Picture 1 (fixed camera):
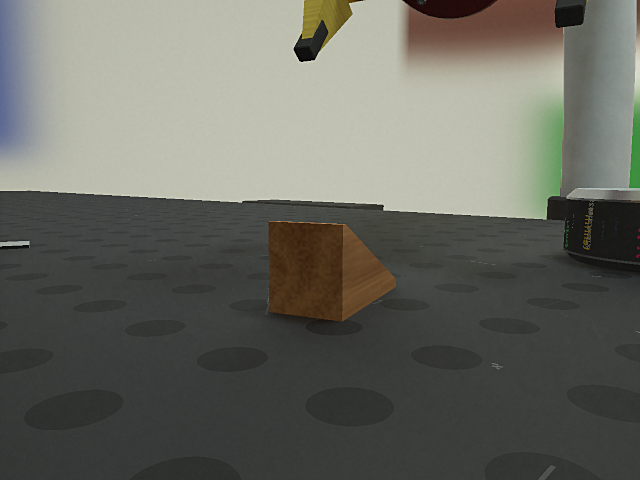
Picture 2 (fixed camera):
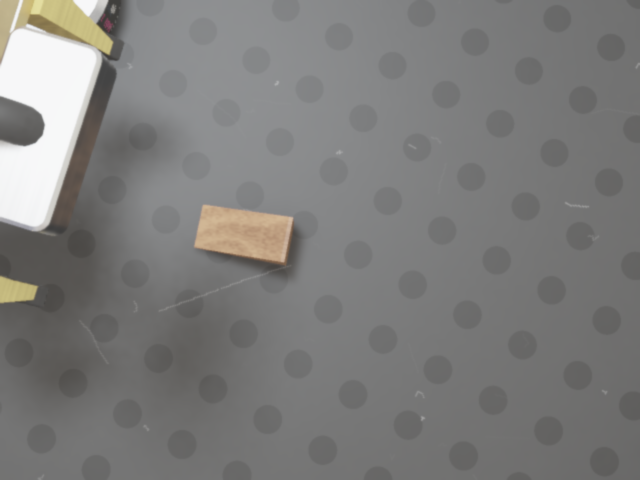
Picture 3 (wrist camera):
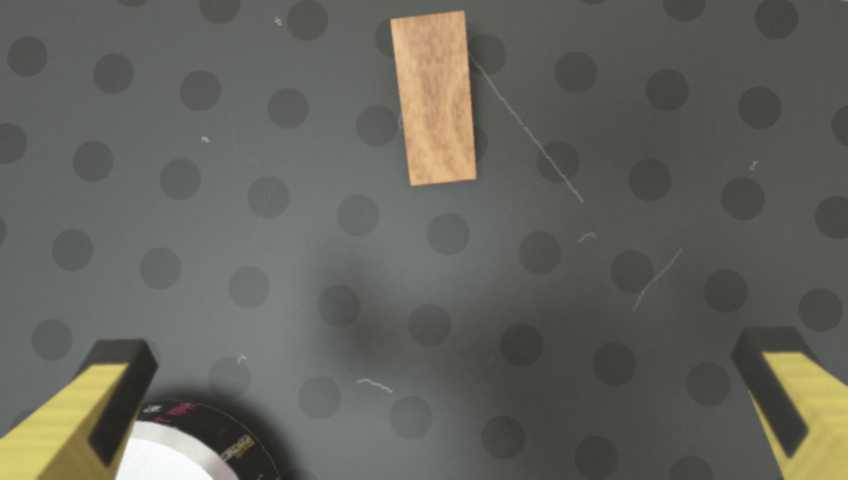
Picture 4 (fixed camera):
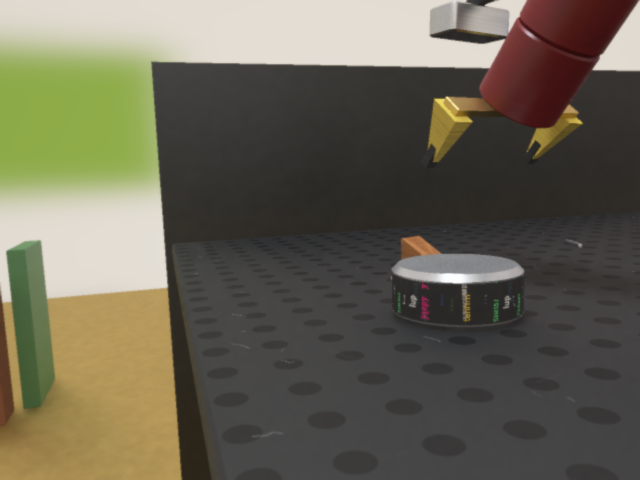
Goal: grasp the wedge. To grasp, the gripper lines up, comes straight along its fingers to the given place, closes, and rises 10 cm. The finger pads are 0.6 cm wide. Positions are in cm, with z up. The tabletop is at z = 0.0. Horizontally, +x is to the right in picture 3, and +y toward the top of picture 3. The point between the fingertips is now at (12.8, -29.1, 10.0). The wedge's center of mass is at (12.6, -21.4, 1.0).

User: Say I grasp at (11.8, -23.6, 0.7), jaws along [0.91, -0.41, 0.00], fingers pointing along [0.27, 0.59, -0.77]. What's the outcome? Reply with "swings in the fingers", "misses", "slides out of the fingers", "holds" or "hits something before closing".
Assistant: slides out of the fingers
